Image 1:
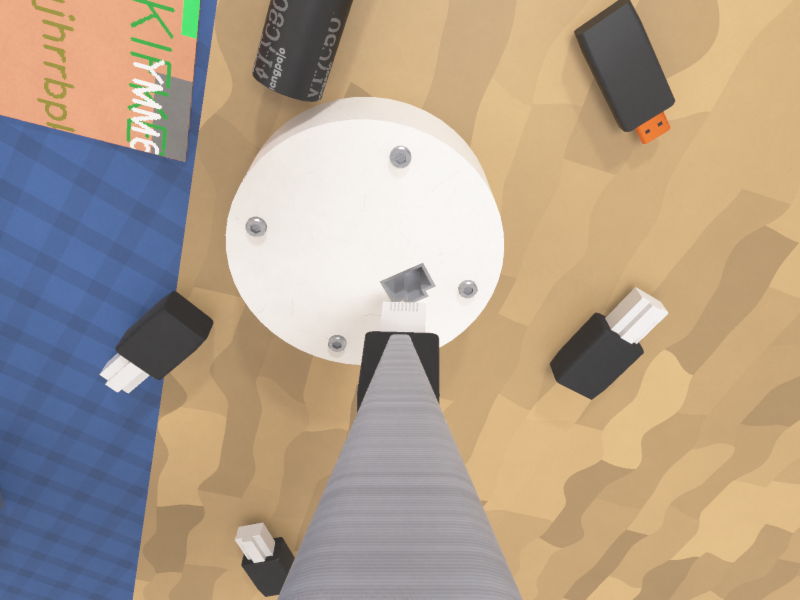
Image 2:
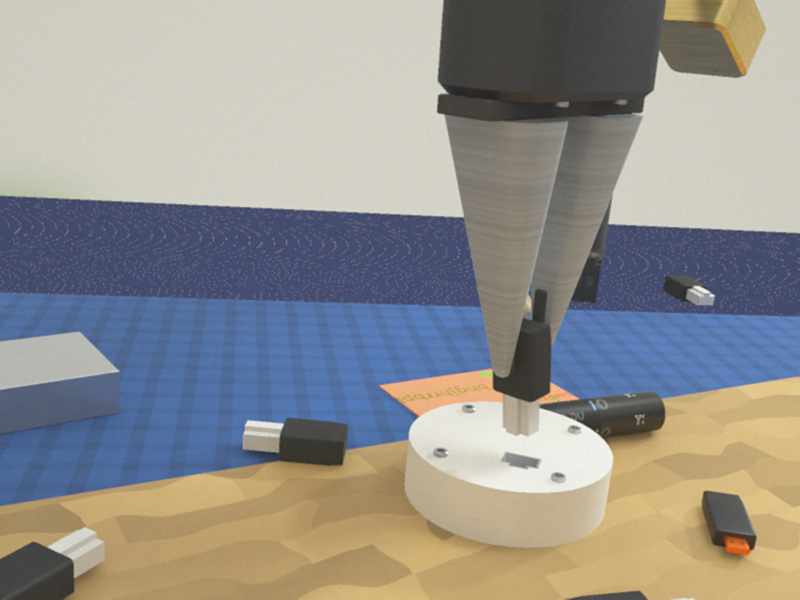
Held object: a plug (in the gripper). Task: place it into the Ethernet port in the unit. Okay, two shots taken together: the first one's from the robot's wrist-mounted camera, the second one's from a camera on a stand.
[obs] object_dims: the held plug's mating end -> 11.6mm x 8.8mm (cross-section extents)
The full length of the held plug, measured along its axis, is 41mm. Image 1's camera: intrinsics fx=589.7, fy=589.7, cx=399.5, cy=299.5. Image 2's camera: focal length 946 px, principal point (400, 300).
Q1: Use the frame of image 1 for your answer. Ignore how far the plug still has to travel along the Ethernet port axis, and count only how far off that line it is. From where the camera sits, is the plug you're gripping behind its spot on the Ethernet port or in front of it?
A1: Behind

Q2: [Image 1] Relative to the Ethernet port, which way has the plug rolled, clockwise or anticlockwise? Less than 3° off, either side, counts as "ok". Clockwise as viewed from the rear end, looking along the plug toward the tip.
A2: clockwise

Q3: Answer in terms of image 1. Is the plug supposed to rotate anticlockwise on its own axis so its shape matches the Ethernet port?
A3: yes

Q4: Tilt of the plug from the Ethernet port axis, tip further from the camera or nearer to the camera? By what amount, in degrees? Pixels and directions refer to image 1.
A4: 5° nearer

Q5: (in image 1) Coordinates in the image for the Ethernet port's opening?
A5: (407, 283)

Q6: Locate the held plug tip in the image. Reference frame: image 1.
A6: (404, 311)

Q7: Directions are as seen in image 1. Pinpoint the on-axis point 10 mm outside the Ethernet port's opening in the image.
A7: (408, 302)

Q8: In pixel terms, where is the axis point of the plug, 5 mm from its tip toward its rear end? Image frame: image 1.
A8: (403, 323)

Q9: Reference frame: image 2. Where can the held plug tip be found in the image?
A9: (520, 429)

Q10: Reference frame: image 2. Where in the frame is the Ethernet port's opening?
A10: (521, 460)

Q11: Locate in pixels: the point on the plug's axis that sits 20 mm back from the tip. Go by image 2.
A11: (521, 378)

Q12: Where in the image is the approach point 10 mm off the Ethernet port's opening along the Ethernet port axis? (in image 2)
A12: (524, 435)

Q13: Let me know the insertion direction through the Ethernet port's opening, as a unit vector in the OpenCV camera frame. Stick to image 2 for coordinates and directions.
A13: [-0.08, 0.95, 0.29]

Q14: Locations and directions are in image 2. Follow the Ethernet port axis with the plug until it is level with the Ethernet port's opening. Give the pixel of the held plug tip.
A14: (516, 459)

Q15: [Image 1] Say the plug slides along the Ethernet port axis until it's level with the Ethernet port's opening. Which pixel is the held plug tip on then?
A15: (403, 287)

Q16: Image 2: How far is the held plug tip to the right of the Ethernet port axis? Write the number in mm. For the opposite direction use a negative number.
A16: -1.7

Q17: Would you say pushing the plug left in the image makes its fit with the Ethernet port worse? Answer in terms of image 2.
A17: Yes
